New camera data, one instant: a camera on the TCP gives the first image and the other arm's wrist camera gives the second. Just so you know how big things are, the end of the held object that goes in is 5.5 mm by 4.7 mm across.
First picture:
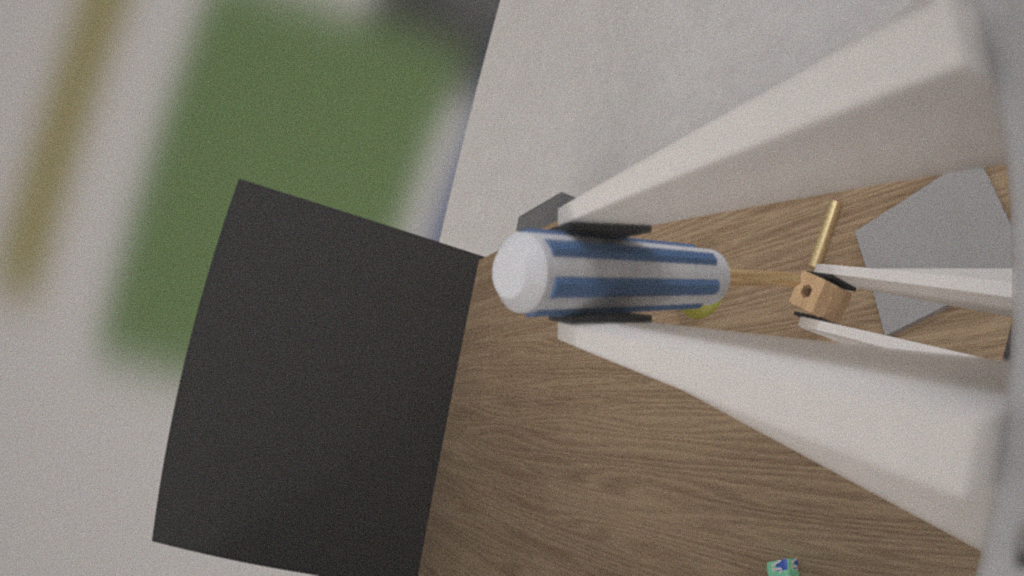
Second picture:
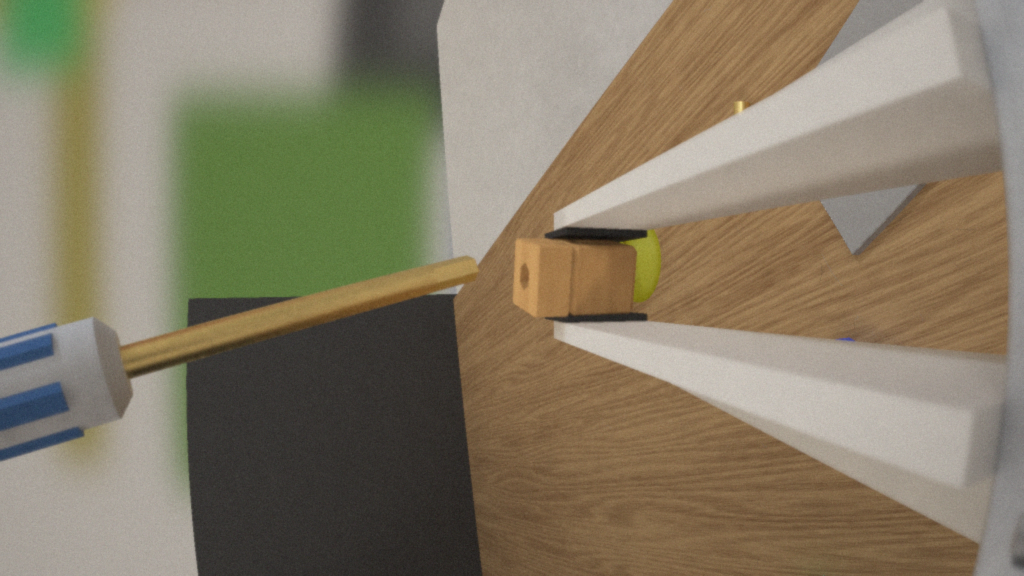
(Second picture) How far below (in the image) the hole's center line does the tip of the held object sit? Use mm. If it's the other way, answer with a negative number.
-1.9

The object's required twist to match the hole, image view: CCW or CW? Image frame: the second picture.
CW

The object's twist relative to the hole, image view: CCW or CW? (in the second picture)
CCW

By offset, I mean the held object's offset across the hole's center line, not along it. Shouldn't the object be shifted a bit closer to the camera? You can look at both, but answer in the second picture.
No

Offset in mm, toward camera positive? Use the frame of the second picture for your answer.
2.9 mm

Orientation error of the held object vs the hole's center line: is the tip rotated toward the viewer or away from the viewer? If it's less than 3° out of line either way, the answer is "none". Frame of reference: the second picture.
away

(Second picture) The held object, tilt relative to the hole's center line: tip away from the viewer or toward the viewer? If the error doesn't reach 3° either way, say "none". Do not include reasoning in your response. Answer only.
away

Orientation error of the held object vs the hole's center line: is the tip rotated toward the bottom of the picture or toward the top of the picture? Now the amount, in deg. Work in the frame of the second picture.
up, 12°

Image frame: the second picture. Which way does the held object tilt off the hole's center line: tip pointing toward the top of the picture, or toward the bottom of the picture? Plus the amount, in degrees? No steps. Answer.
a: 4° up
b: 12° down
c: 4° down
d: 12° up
d

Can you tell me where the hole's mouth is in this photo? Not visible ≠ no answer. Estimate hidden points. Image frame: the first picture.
(806, 291)

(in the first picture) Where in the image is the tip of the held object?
(796, 279)

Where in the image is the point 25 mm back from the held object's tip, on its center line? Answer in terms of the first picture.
(770, 278)

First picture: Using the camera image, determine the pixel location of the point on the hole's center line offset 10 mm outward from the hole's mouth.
(792, 284)

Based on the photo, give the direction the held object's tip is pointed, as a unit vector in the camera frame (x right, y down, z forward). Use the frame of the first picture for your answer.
[0.77, 0.00, 0.63]

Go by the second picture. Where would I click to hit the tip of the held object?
(472, 267)

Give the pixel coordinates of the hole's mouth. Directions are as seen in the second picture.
(524, 276)

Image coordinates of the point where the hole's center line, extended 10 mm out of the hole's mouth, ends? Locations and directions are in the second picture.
(479, 276)

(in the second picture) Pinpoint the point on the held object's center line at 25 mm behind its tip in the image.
(359, 297)

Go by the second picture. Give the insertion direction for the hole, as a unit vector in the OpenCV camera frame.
[0.95, -0.02, 0.32]

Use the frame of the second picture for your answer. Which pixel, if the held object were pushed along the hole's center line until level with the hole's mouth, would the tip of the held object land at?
(529, 267)

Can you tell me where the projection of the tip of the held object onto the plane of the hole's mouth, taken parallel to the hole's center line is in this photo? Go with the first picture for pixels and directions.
(812, 287)

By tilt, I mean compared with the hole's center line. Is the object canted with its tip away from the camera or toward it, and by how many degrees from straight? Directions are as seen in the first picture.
Tip away from the camera, 20°

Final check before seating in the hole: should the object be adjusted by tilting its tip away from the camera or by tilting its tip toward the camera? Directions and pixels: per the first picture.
It should be adjusted by tilting its tip 20° toward the camera.

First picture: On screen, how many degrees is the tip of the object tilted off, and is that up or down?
9°, up

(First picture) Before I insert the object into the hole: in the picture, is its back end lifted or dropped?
Dropped
